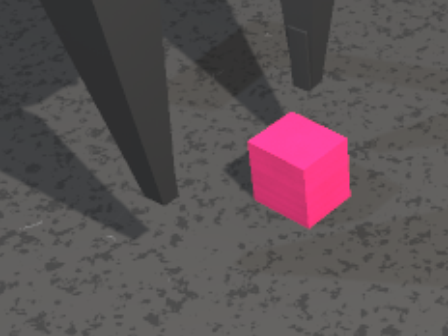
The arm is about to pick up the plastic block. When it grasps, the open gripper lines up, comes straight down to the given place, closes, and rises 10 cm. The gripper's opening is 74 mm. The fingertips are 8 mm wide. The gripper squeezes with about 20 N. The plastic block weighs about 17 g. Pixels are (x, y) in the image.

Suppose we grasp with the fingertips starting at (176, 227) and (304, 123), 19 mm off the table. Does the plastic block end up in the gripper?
No.
